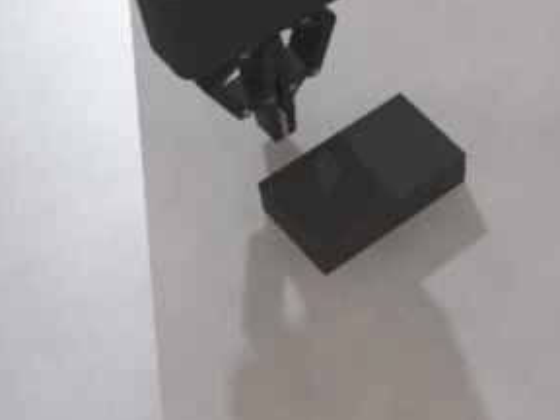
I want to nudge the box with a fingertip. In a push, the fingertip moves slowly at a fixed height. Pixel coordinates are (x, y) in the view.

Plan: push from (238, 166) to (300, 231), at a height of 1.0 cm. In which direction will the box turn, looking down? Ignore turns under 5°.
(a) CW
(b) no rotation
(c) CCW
c
